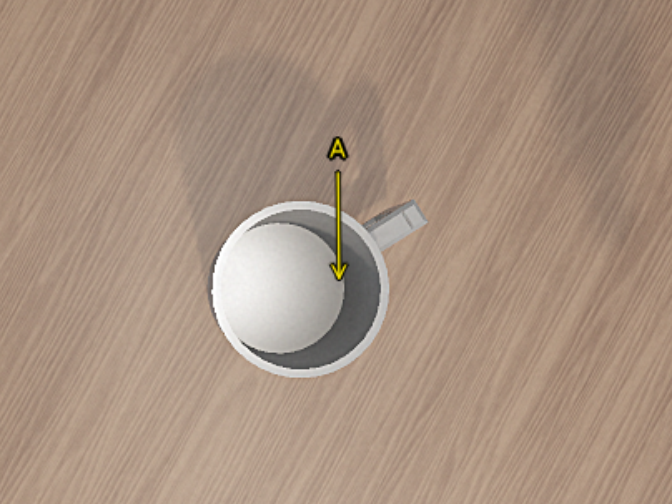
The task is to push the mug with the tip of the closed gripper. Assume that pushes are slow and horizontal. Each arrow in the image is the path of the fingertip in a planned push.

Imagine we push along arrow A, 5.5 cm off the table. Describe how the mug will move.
It slides, and turns clockwise by about 20° (seen from above).

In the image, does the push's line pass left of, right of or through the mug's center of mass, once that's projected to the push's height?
Right of it

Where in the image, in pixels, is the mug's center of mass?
[297, 281]

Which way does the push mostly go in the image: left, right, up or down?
down

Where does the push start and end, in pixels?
From [337, 172] to [339, 278]
